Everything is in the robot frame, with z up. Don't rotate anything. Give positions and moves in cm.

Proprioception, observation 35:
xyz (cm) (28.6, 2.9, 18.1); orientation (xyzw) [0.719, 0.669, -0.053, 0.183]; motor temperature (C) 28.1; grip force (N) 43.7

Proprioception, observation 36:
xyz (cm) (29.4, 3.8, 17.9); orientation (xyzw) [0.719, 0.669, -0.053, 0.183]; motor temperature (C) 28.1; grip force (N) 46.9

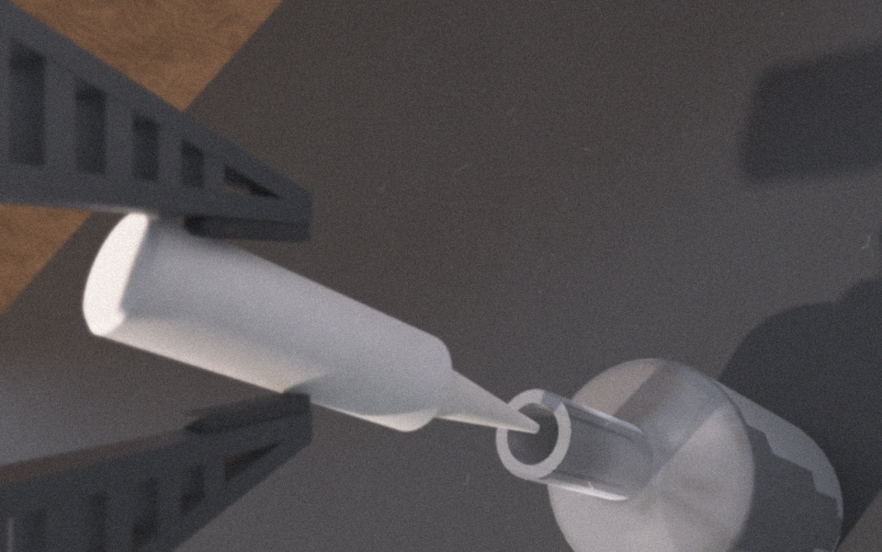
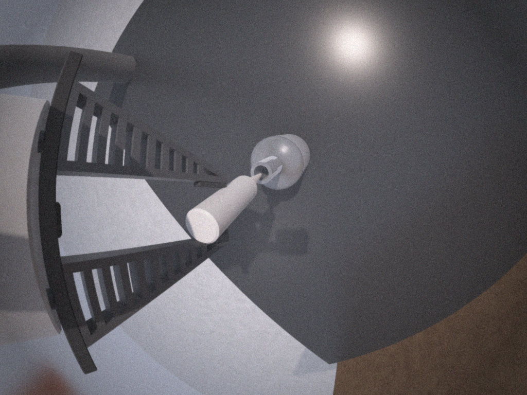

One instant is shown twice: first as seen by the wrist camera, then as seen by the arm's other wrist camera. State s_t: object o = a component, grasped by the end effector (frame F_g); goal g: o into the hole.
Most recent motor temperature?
28.1 C
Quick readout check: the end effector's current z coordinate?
17.9
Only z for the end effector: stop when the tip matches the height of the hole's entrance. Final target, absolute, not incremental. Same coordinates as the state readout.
(29.4, 3.8, 17.9)
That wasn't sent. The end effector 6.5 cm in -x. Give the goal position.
(22.9, 3.8, 17.9)
